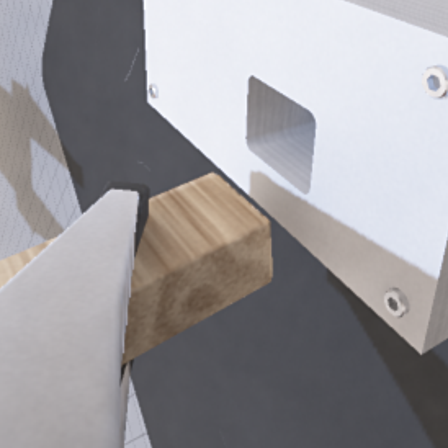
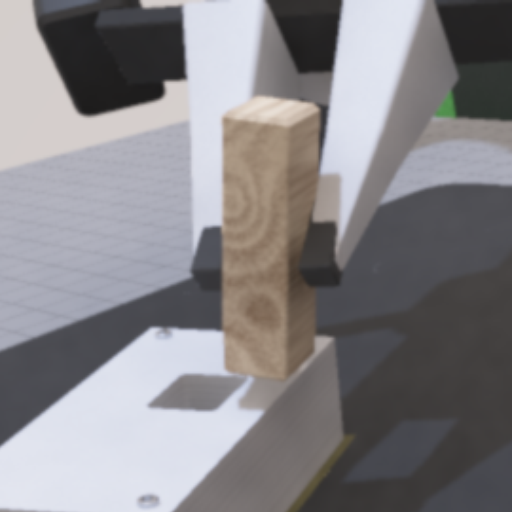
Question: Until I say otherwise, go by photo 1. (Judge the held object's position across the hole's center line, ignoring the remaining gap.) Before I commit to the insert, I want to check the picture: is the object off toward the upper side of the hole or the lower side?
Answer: It's off toward the lower side in the picture.
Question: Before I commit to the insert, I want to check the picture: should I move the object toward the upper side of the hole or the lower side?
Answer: Move it toward the upper side in the picture.
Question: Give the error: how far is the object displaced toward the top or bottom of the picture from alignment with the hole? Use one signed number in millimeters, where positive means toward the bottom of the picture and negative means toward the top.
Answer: +14 mm
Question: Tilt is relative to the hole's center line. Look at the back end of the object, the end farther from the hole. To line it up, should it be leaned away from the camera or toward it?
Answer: Toward it
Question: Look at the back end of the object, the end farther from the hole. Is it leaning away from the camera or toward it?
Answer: Away
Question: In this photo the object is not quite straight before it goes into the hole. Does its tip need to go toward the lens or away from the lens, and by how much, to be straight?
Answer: Away from the lens, 2.5°
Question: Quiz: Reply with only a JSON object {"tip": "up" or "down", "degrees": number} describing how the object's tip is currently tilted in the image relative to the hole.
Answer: {"tip": "up", "degrees": 5.6}
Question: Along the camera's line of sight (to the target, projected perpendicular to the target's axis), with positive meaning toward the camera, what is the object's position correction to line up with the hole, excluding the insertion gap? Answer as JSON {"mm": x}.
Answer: {"mm": 9}
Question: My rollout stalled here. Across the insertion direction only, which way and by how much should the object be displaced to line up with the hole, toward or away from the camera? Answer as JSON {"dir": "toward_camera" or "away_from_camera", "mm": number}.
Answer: {"dir": "toward_camera", "mm": 9}
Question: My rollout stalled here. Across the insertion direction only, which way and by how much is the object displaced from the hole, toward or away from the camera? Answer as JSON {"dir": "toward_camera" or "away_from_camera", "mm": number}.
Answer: {"dir": "away_from_camera", "mm": 9}
